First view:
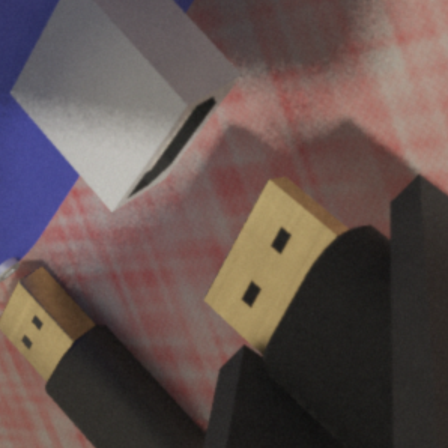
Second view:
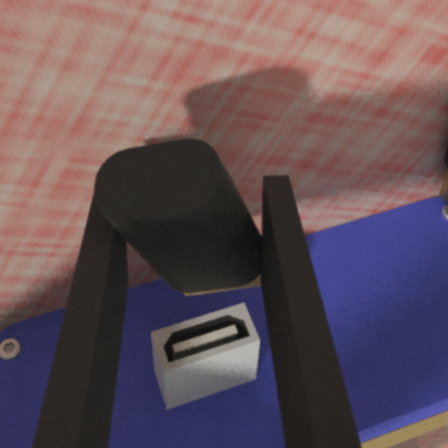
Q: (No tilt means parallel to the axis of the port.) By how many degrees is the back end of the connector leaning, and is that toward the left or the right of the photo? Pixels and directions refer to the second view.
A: 14°, toward the left.
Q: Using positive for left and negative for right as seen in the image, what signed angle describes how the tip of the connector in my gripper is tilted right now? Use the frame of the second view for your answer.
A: -14°
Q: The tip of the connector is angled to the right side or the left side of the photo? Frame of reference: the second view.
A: It is angled to the right side.
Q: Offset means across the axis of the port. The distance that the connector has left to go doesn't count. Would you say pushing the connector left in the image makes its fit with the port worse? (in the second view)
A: No
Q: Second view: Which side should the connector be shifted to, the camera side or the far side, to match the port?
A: The camera side, 5.4 mm.
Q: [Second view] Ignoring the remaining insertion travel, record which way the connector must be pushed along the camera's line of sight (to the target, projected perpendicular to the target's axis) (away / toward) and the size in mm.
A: Toward, 5.4 mm
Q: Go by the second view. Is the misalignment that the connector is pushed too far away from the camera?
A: Yes
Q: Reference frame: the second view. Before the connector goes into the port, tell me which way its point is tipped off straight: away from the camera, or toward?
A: Away
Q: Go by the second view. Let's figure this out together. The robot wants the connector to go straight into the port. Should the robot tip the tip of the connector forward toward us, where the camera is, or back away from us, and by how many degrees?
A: Forward toward us, 13 degrees.
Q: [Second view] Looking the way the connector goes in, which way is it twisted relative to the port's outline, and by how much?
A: Clockwise, 18°
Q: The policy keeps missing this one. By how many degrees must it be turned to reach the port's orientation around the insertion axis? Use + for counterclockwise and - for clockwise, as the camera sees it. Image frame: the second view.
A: 18°
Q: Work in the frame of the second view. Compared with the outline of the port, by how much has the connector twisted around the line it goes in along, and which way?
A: Clockwise, 18°.
